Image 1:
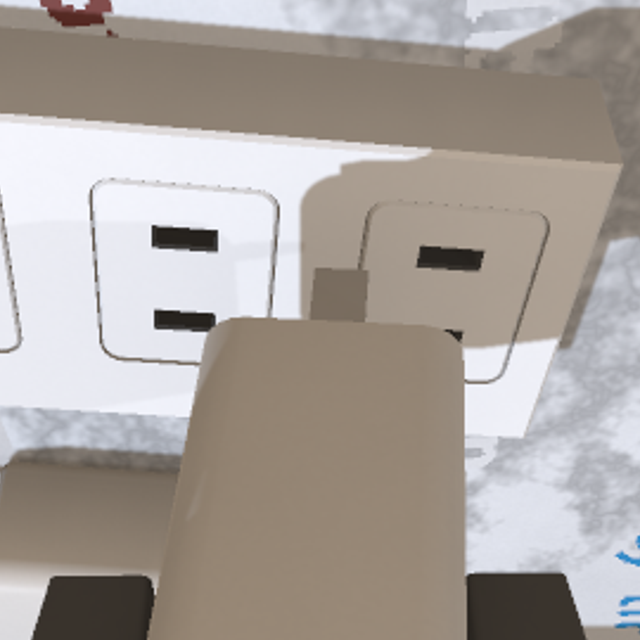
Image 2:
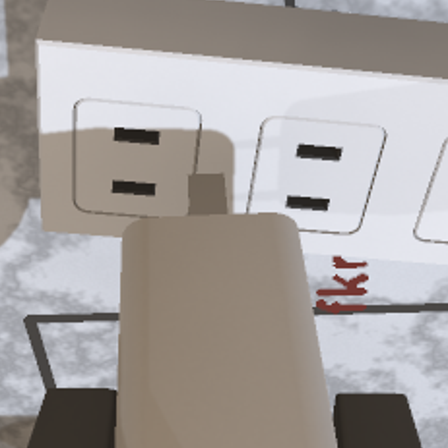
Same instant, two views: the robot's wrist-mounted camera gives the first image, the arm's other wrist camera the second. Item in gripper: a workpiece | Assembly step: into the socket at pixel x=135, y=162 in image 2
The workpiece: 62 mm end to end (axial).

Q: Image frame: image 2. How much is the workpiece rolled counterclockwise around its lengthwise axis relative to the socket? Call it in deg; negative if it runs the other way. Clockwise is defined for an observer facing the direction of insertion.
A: 6

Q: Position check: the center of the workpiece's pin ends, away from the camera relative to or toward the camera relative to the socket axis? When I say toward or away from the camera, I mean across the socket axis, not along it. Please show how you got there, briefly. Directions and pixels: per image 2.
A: Image 2: leading end at (205, 202), socket at (135, 162)
Image 1: leading end at (340, 314), socket at (440, 299)
Let g be the gap along the axis, d the offset away from image 2's camera, and s the offset to the right in image 2
s ≈ 13.3 mm
In image 2 it looks 5.3 mm out along the axis: 0.67 g + 0.74 d - 0.05 s = 5.3
In image 1 it looks -0.1 mm out along the axis: 0.64 g - 0.74 d - 0.21 s = -0.1
Solving: g = 6.6 mm, d = 2.1 mm
Answer: away

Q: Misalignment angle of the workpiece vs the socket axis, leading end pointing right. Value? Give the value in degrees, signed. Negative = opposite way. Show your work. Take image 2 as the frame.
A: Leading end at (205, 202)
30 mm back along its center line: (215, 337)
If it were straight, that would be at (199, 338)
The difference has a component of 15.8 px right
At about 6.56 px/mm, that's 15.8 / 6.56 = 2.4 mm
Its tail end leans asin(2.4 / 30) = 5° that way, so its leading end points left
Answer: -5
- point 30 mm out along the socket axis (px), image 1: (460, 474)
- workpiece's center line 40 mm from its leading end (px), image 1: (317, 575)
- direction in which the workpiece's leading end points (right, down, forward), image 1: [0.08, -0.81, 0.58]
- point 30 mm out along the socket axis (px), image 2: (117, 289)
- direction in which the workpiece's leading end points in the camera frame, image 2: [-0.07, -0.63, 0.77]
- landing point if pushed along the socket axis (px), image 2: (207, 177)
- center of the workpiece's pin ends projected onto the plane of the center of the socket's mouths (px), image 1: (339, 280)

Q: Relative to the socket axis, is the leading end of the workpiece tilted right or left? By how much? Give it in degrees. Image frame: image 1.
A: right, 5°

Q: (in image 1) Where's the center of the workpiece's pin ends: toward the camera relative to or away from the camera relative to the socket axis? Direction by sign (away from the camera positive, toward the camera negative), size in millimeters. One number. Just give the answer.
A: -4.7

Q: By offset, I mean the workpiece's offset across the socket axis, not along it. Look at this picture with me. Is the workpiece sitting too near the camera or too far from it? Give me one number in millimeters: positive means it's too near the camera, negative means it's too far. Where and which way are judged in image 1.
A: +4.7 mm
